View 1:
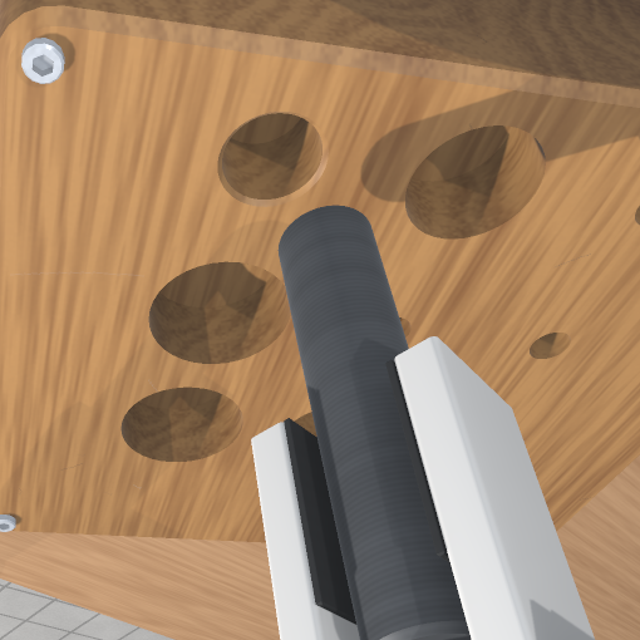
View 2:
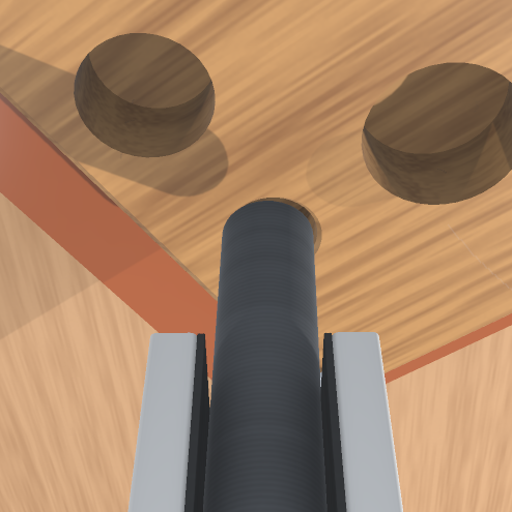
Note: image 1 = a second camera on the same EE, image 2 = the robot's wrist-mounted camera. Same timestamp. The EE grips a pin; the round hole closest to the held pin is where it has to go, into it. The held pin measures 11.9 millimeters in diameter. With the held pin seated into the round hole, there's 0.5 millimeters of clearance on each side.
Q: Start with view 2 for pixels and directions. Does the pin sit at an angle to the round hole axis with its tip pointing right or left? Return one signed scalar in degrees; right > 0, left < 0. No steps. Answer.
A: 0.7
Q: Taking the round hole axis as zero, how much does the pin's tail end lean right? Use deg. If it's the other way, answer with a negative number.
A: -0.7
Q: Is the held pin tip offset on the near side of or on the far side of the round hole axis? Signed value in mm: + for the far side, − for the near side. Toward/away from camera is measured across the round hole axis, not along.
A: -7.8
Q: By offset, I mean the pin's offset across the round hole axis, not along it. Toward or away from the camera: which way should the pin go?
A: Away from the camera
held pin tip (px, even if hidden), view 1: (324, 239)
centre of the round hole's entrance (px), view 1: (272, 161)
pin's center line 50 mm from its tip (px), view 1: (414, 588)
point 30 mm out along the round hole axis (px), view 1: (308, 333)
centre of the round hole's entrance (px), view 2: (272, 236)
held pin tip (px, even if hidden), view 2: (267, 233)
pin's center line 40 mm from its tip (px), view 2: (265, 484)
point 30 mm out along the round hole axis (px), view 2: (275, 391)
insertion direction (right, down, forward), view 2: [0.01, -0.66, 0.75]
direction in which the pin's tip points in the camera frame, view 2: [0.02, -0.66, 0.75]
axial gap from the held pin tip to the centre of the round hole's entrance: 9.3 mm
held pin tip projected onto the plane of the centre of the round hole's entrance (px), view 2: (267, 192)
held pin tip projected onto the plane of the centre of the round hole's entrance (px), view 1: (312, 192)
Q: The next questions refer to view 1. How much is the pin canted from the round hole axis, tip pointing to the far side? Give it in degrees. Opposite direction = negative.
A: 0.4
